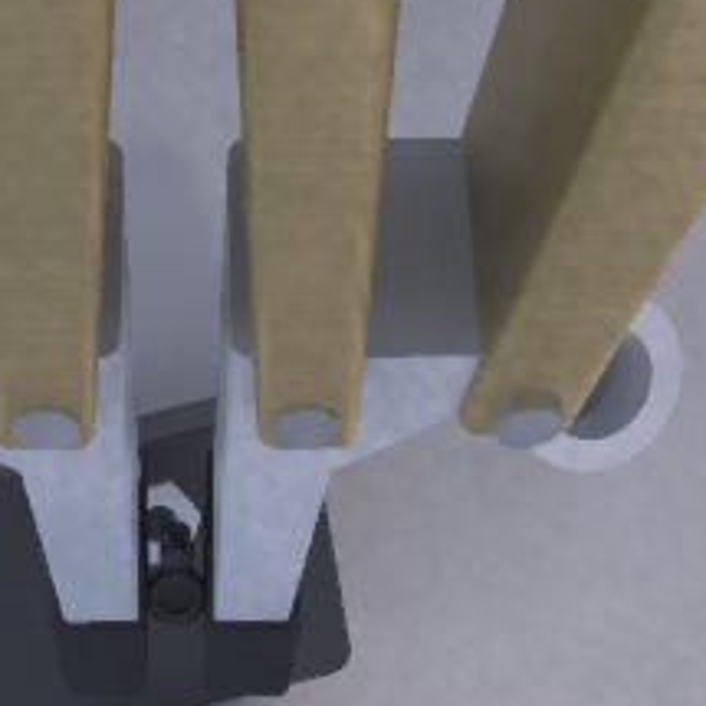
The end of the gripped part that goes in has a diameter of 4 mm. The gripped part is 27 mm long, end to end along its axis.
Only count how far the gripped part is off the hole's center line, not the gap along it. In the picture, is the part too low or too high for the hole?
It's too high in the picture.
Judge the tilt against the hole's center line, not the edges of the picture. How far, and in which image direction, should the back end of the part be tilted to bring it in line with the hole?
6° to the right
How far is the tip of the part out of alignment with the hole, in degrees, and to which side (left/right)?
6 degrees, right
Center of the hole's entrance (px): (159, 524)
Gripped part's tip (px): (176, 535)
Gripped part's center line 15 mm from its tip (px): (176, 568)
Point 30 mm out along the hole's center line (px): (185, 584)
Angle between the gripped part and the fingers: 43°
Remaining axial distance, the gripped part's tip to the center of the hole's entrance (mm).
Hard to tell when looking along the axis: probably 7 to 27 mm. A look from the side would settle it.
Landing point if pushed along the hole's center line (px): (159, 500)
